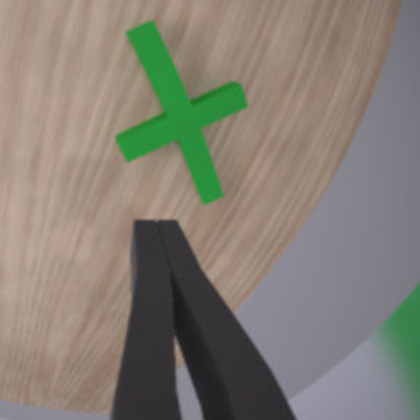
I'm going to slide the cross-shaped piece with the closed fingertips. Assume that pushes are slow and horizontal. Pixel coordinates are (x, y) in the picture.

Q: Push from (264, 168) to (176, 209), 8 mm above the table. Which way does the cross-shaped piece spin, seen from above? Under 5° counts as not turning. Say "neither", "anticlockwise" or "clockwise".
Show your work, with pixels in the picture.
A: In the picture, it goes mostly left.
The center of mass is at (182, 120).
The push's line passes below the center of mass.
Pushing left, below the center of mass, turns it clockwise.
Answer: clockwise
